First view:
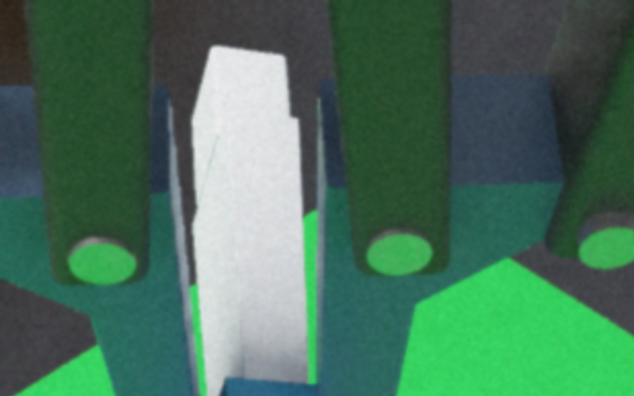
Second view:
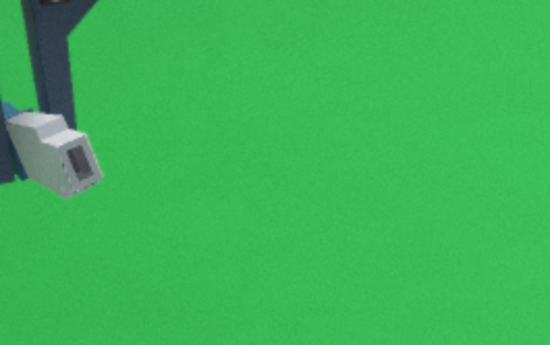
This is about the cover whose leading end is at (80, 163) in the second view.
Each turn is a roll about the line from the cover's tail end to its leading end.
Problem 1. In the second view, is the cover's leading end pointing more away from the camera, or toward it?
toward

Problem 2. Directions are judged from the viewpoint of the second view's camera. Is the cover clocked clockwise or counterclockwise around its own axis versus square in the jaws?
counterclockwise

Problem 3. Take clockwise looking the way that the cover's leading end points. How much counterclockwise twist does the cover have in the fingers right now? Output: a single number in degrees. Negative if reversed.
-14

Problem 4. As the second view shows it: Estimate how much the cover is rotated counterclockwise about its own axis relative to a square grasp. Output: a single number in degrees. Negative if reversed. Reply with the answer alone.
14
